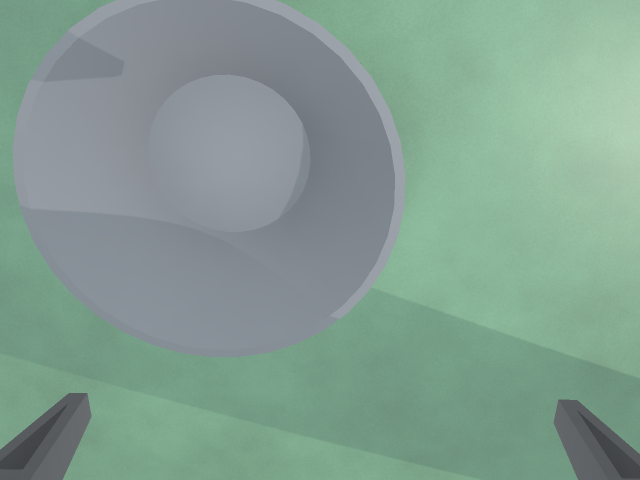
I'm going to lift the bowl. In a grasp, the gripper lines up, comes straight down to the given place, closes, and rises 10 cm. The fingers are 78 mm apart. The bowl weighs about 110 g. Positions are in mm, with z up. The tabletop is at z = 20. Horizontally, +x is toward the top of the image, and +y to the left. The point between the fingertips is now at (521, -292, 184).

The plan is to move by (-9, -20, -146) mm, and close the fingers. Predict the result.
It swings in the fingers, since they grip too far from its center of mass.

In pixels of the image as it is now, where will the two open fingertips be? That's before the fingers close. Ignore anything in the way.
(275, 179) and (476, 182)

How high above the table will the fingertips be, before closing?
18 mm

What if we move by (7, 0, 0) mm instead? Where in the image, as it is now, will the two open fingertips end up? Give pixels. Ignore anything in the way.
(82, 369) and (562, 375)

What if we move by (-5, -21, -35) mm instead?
(243, 322) and (594, 327)

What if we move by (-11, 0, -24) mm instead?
(138, 373) and (508, 378)

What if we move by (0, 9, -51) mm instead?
(127, 265) and (447, 269)

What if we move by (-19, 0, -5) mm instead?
(115, 465) and (530, 471)
